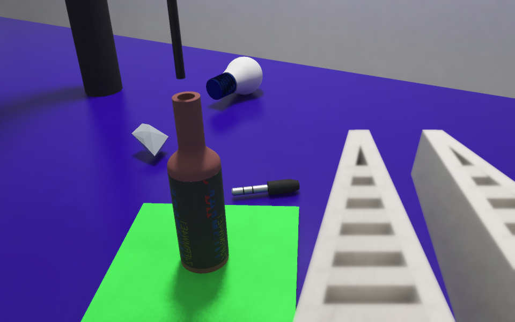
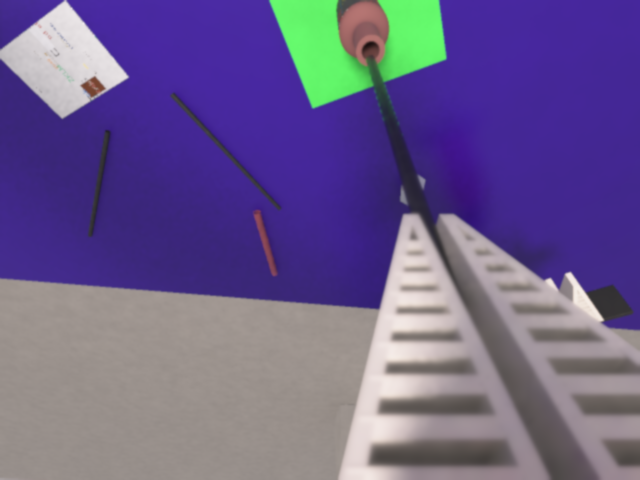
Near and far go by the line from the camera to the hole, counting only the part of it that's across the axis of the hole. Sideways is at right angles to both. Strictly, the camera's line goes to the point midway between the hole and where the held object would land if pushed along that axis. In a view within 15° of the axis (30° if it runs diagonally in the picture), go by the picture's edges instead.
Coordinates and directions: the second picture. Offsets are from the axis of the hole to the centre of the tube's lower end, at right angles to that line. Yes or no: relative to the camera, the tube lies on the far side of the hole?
Yes
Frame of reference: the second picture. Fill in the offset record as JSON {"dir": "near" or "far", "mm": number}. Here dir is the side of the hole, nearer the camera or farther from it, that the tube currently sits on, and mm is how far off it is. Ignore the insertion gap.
{"dir": "far", "mm": 0.9}
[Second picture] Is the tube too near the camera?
No
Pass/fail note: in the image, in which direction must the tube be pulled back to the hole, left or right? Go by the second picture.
Right
